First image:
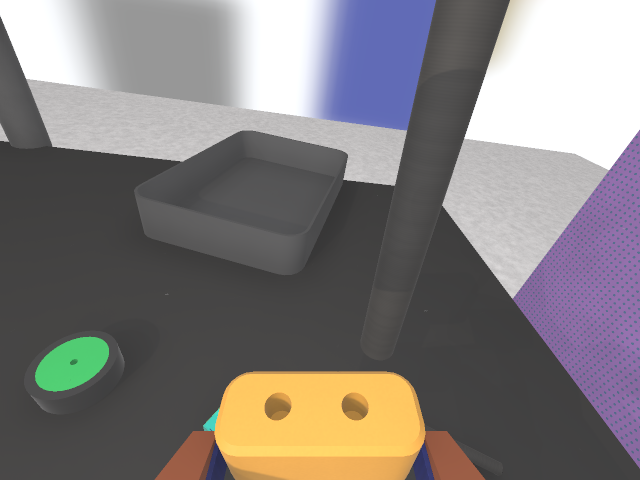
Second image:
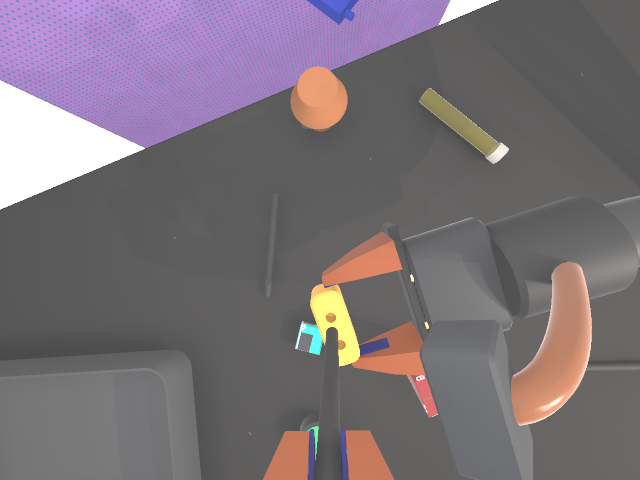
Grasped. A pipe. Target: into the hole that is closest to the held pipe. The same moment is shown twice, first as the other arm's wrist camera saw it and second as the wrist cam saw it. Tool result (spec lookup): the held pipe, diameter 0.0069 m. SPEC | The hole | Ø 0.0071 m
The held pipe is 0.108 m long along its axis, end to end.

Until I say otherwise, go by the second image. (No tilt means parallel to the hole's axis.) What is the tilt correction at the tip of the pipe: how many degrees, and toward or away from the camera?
3° toward the camera
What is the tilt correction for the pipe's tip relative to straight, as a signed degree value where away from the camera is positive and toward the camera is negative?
-3°
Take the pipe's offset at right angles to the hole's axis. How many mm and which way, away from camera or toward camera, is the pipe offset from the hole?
2.7 mm toward the camera.
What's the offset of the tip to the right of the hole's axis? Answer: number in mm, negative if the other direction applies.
0.2
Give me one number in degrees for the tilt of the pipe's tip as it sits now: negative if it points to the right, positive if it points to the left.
-2°
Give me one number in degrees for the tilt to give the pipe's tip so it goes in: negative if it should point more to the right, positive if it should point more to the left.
+2°
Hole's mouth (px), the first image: [355, 405]
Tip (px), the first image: [376, 345]
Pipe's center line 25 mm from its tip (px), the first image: [404, 246]
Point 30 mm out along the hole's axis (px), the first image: [365, 333]
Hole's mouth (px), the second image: [330, 317]
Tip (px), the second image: [332, 332]
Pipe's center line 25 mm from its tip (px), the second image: [331, 353]
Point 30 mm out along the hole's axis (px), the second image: [332, 339]
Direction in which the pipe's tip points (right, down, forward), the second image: [0.05, -0.09, 0.99]
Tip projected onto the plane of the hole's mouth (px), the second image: [330, 313]
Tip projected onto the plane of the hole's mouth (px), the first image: [365, 409]
